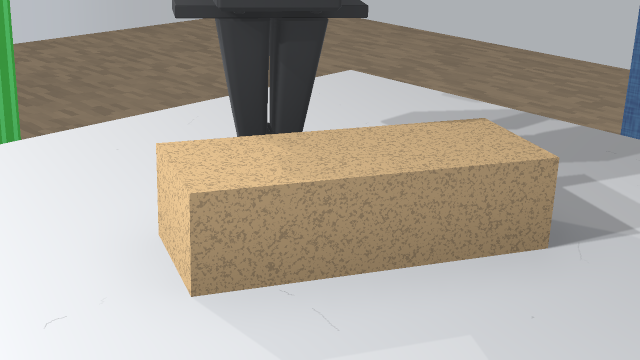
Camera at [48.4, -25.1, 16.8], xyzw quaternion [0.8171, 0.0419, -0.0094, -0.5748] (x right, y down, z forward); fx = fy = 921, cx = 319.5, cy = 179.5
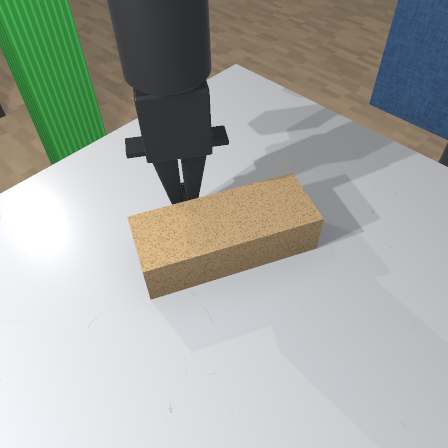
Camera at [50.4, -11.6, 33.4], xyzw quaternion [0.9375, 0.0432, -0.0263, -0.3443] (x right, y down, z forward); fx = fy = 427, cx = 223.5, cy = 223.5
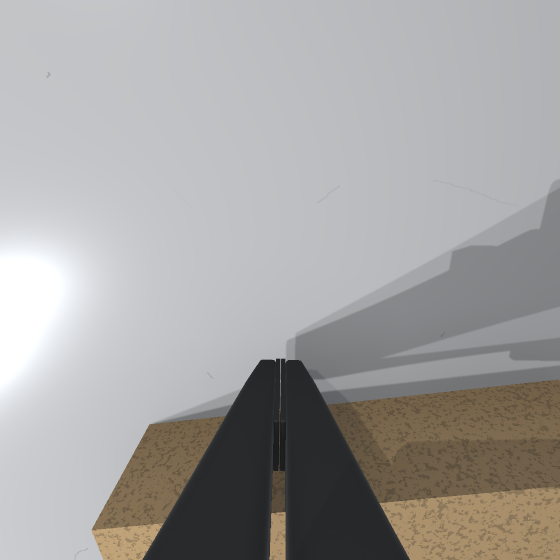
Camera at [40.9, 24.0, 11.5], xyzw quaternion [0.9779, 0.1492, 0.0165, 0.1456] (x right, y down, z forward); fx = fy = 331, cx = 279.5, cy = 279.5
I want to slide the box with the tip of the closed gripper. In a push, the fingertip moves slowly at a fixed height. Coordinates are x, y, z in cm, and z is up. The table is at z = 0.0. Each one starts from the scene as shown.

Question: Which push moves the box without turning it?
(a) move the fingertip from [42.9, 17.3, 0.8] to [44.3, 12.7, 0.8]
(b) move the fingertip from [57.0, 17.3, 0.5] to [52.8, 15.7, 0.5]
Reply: (b)

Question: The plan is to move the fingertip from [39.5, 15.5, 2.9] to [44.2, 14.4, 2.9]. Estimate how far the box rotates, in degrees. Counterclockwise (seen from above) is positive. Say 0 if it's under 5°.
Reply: 10

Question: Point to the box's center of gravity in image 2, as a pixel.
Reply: [225, 233]

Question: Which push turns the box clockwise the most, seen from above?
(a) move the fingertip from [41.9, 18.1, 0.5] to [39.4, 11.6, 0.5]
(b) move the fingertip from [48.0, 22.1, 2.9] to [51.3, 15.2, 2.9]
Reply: (b)

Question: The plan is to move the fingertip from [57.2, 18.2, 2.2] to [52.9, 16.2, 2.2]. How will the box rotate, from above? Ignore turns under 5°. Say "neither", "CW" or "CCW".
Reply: neither
